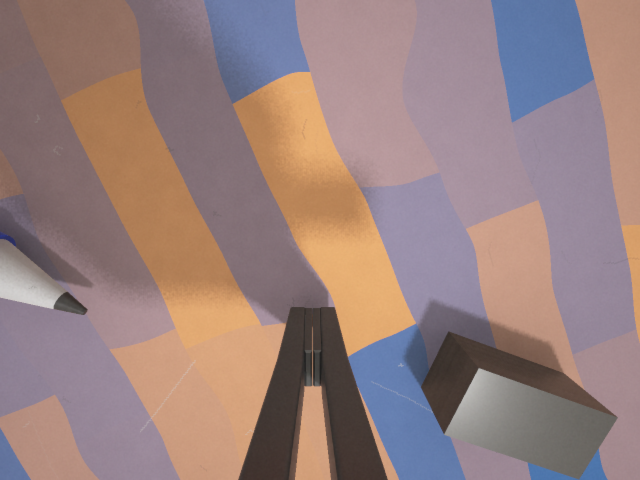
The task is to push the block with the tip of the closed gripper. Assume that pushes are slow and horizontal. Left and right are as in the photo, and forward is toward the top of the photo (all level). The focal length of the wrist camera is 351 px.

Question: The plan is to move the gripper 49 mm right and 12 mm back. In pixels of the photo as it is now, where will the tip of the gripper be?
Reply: (467, 356)

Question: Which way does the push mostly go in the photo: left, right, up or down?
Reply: right

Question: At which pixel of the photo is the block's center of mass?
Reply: (509, 400)

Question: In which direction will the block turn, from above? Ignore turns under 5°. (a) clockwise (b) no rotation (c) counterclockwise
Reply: a

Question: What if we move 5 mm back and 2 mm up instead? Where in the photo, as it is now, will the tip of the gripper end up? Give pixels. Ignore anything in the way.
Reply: (312, 339)
